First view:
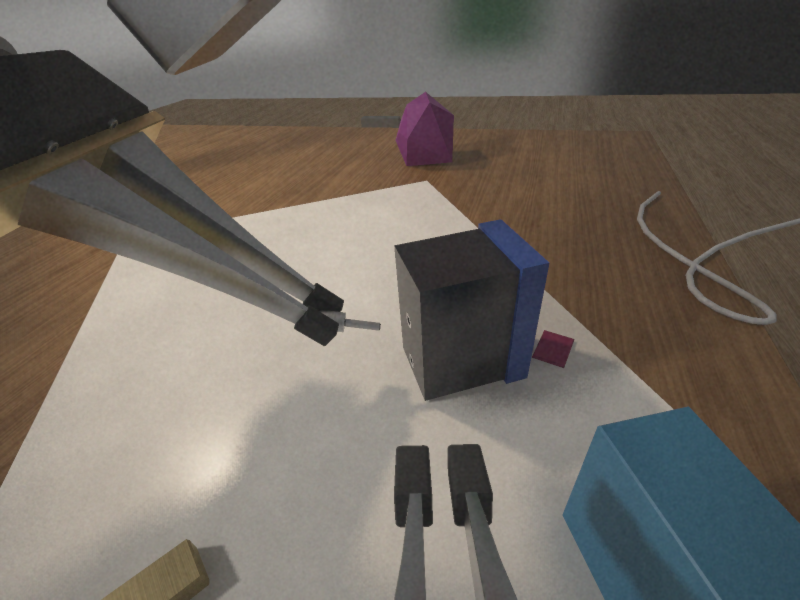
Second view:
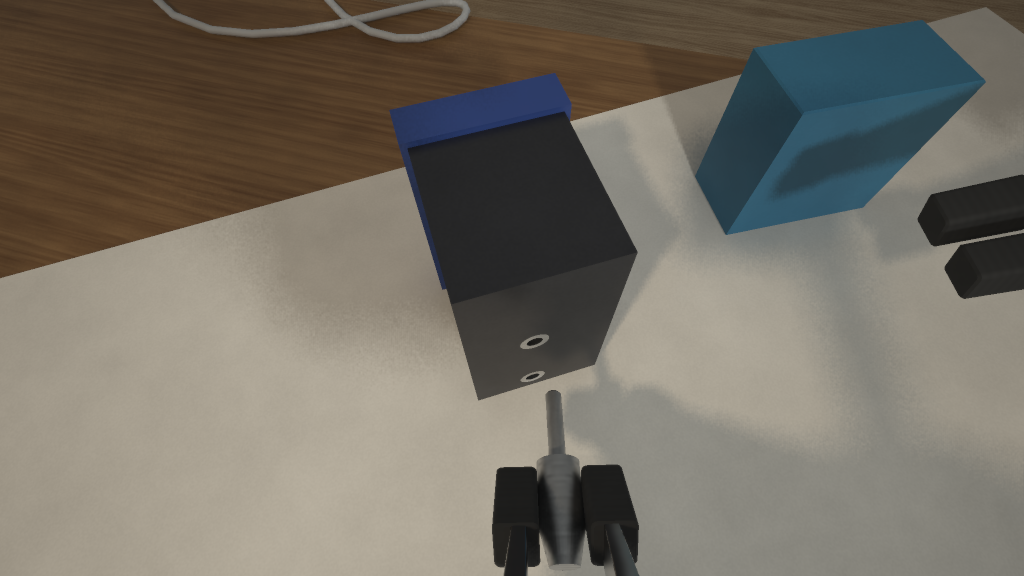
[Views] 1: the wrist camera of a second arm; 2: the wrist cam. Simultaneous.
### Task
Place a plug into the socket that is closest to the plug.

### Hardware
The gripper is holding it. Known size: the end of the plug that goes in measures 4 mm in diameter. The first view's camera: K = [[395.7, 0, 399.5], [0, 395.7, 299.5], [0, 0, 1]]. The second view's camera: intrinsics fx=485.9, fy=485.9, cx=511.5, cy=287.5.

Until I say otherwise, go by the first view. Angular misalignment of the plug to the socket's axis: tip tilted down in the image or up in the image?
Down
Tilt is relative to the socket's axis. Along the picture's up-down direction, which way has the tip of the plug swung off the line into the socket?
Downward
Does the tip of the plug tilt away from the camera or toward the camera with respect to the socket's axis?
Toward
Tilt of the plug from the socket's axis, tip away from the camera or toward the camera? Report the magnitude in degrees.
Toward, 4.4°
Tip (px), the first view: (380, 326)
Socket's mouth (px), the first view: (408, 320)
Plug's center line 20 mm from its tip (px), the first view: (340, 322)
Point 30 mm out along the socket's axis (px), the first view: (350, 333)
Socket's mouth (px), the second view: (534, 341)
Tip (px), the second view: (553, 392)
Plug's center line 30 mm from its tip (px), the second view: (561, 517)
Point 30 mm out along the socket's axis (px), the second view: (574, 451)
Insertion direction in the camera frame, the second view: [-0.30, -0.83, 0.46]
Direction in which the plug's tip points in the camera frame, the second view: [-0.01, -0.76, 0.65]
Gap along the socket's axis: 14.8 mm
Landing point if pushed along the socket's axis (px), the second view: (534, 341)
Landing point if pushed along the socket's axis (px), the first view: (408, 320)
